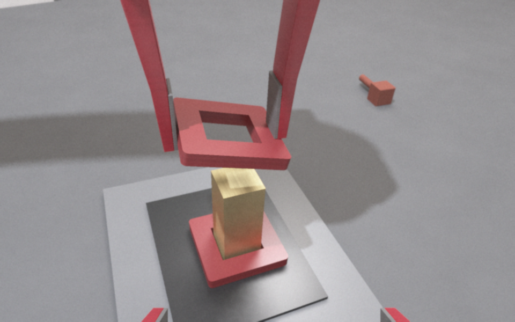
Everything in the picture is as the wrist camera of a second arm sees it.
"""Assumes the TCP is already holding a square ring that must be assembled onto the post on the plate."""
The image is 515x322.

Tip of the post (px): (237, 179)
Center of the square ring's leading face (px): (226, 138)
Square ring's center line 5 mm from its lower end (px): (228, 129)
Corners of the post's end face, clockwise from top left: (210, 170), (250, 162), (265, 188), (223, 198)
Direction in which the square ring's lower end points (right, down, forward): [-0.24, 0.80, 0.54]
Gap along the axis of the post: 27.7 mm
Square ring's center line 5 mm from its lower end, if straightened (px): (226, 129)
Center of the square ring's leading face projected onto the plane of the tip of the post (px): (227, 181)
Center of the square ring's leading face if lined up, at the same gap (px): (238, 135)
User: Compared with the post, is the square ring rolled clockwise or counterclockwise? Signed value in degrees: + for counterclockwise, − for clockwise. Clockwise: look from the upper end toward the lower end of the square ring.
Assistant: -7
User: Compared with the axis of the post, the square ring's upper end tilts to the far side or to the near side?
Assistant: Far side
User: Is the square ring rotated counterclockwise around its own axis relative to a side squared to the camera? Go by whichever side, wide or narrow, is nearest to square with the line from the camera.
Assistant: Yes
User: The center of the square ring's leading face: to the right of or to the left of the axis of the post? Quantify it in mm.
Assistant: 5.5 mm left
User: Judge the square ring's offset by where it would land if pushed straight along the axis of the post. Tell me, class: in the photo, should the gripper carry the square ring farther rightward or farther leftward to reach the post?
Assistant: It should carry it farther rightward.
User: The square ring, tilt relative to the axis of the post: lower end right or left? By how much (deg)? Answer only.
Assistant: 12° left
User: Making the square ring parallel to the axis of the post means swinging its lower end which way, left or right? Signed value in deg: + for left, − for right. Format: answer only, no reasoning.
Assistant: -12
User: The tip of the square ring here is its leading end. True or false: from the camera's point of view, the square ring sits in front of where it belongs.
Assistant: True
